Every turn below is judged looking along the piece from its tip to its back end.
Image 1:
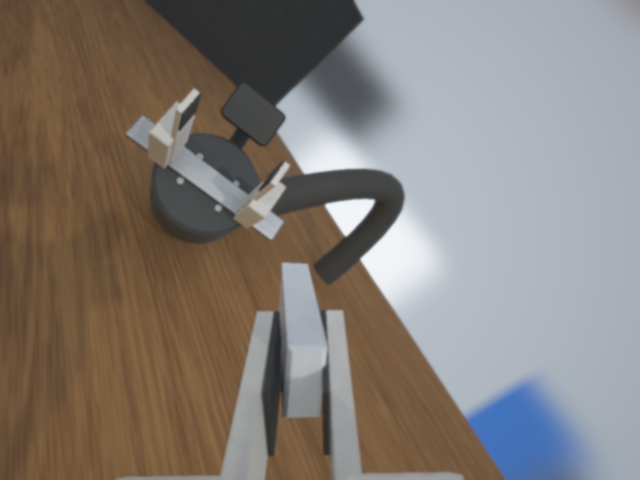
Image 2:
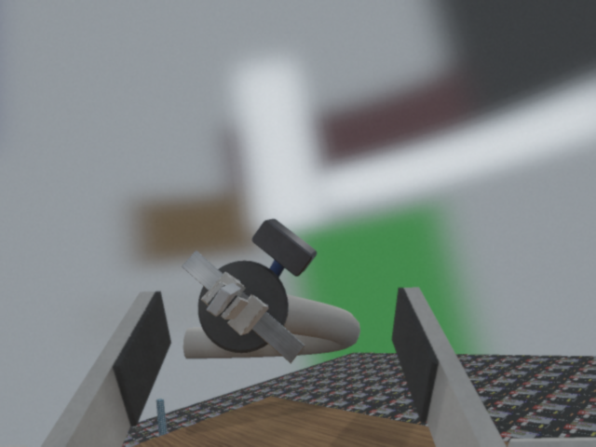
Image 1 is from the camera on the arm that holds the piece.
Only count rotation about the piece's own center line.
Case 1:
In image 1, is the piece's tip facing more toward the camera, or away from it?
Away
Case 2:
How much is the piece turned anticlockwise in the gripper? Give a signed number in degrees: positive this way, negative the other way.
6
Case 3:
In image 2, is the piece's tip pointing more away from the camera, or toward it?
Toward
